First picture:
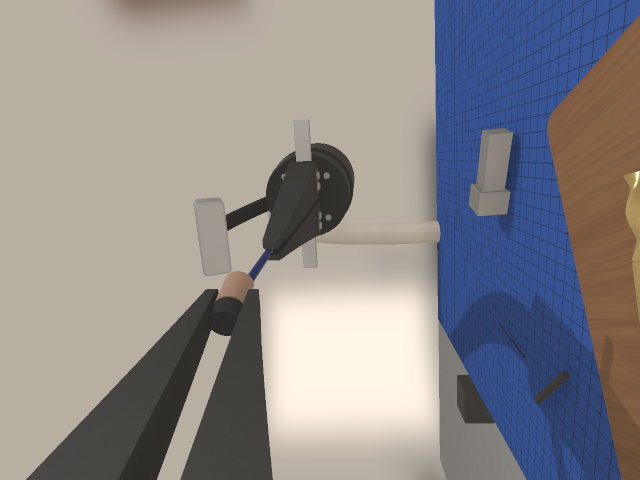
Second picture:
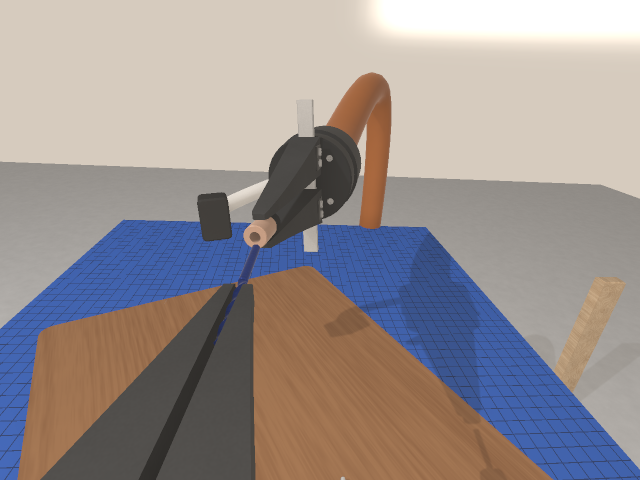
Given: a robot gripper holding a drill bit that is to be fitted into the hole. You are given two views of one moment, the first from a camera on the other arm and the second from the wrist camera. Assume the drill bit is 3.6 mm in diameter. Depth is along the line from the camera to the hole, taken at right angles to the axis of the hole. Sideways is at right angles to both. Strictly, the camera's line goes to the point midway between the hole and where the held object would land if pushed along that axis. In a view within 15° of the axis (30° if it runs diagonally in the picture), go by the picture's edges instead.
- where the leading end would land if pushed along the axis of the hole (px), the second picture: (260, 242)
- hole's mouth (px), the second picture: (255, 237)
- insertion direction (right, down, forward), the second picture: [0.16, -0.35, 0.92]
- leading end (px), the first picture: (249, 280)
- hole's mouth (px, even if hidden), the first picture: (239, 283)
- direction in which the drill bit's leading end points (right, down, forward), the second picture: [0.03, -0.46, 0.89]
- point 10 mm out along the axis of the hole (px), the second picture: (247, 245)

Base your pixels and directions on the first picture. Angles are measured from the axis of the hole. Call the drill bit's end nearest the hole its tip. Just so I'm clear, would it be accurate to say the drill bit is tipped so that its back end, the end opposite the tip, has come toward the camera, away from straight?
No

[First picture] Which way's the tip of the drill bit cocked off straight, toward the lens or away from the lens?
Toward

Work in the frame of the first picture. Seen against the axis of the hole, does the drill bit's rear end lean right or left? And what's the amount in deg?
9° right
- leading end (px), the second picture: (256, 247)
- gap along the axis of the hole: 5.7 mm
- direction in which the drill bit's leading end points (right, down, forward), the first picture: [-0.11, 0.33, -0.94]
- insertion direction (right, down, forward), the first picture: [0.00, 0.45, -0.89]
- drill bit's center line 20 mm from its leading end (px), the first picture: (262, 261)
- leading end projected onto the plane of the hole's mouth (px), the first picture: (246, 288)

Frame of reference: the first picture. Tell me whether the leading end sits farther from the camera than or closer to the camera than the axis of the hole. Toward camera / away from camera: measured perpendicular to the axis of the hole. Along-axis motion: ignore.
farther

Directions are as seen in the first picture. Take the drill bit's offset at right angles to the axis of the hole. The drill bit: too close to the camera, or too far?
Too far
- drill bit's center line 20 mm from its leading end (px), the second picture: (246, 271)
